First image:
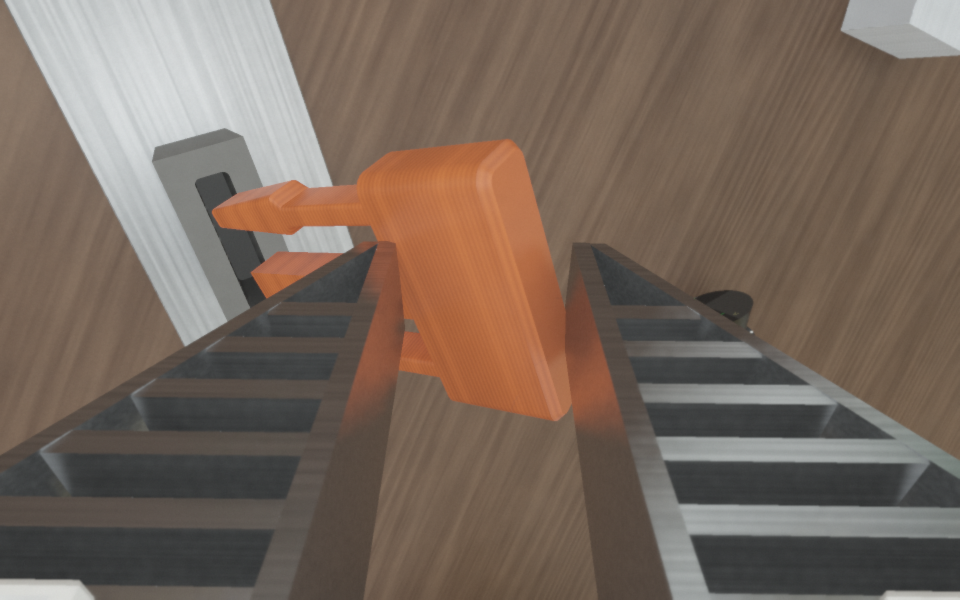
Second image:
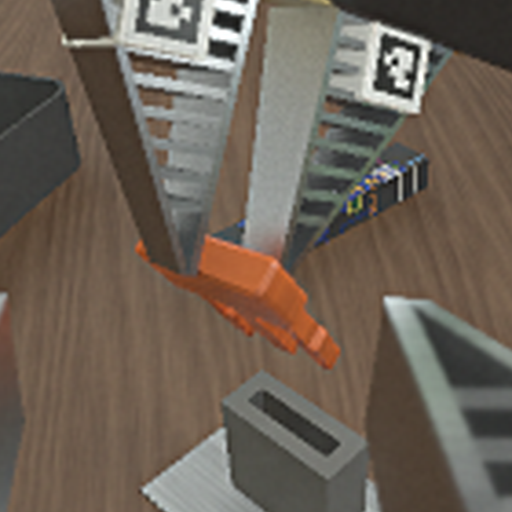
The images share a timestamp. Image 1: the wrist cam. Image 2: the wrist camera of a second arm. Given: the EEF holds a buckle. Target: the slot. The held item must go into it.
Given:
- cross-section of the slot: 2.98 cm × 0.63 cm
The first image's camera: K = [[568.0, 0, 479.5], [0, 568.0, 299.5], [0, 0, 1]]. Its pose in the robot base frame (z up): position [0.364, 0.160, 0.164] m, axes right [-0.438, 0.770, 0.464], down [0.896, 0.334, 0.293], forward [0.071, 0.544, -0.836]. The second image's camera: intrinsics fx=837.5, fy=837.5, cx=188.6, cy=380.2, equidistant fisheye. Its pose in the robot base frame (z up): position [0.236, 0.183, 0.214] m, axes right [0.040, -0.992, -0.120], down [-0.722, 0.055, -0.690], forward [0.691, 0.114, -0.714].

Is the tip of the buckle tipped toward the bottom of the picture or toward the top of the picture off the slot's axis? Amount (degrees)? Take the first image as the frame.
7.1° down
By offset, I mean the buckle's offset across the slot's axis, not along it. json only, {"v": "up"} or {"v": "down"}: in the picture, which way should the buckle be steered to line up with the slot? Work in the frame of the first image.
{"v": "down"}
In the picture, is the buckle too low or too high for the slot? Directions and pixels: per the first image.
It's too high in the picture.
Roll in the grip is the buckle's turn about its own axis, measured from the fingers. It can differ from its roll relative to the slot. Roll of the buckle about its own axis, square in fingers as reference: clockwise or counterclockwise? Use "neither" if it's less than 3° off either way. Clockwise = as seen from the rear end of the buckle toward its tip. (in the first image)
Counterclockwise
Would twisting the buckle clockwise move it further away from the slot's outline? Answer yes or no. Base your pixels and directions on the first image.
No
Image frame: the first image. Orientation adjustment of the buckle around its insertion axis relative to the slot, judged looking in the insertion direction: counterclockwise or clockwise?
clockwise
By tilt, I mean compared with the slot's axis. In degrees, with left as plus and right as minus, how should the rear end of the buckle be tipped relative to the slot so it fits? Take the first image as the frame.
+29.0°
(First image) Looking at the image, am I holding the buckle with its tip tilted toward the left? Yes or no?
Yes
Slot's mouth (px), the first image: (241, 247)
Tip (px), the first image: (271, 277)
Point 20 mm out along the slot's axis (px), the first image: (255, 273)
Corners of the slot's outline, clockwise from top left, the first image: (192, 180), (227, 170), (284, 307), (254, 318)
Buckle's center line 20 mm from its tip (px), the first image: (367, 283)
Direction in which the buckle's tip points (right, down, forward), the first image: [-0.83, -0.06, 0.55]
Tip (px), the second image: (290, 341)
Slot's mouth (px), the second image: (293, 421)
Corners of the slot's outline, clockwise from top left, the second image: (246, 400), (262, 387), (342, 443), (326, 457)
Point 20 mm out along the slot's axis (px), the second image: (290, 369)
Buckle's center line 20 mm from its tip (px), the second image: (256, 307)
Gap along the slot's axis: 32.1 mm
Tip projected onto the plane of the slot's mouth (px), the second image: (294, 428)
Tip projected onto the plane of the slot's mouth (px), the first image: (246, 235)
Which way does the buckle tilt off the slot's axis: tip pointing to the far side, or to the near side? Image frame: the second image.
Far side
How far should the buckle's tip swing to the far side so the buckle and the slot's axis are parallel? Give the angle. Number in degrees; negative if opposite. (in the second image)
-22.1
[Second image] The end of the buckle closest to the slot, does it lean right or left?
It leans right.
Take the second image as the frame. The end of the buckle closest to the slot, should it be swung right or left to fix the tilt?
It should be swung left.
